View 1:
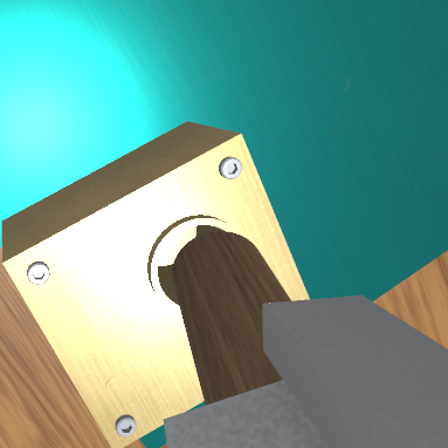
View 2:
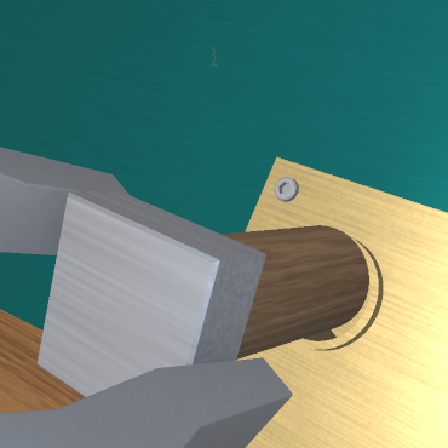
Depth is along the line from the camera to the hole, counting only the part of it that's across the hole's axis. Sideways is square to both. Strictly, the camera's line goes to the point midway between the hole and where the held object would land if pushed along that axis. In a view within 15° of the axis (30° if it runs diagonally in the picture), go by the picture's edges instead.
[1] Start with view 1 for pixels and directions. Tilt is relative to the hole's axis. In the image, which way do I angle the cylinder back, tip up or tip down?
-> Tip down
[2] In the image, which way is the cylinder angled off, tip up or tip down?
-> Tip up
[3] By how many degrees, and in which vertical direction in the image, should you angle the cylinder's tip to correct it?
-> 14° down
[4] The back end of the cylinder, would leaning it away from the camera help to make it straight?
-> Yes
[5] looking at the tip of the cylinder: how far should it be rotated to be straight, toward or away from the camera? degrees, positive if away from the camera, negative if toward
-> -3°
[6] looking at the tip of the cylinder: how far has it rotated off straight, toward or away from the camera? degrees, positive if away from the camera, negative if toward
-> +3°
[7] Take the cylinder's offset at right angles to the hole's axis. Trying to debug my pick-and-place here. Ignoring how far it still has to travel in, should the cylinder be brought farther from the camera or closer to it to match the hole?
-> Closer
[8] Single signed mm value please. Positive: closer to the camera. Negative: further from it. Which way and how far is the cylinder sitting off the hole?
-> -1.4
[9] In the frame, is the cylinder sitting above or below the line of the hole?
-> Above
